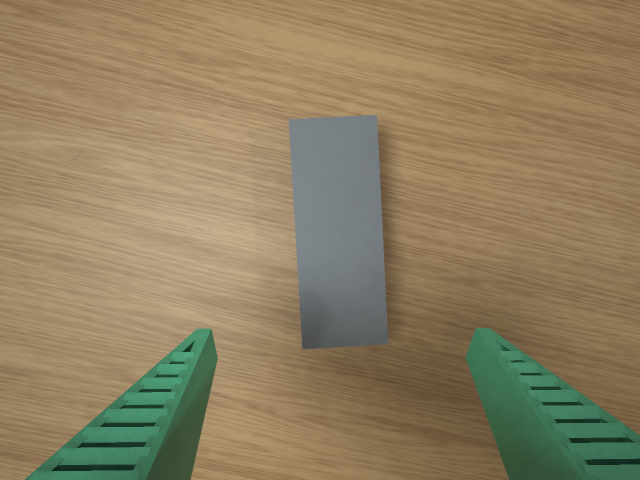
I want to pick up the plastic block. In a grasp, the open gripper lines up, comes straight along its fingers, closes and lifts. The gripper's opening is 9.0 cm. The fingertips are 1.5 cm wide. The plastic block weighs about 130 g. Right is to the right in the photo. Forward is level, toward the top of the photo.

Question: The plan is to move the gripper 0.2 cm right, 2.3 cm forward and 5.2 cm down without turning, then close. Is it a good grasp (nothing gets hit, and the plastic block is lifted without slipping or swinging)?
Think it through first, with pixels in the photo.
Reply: Open fingertips: (248, 261) and (427, 262)
Their height above the table: 3.3 cm
Way in: clear.
Between the pads: nothing. They close 0.3 cm short of it.
Answer: No

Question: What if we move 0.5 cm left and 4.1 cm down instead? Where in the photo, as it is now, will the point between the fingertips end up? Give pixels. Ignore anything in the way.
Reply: (324, 313)

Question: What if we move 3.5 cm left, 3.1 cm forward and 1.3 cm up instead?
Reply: (232, 259)

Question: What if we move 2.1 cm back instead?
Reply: (343, 400)

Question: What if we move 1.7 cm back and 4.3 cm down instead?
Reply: (335, 348)
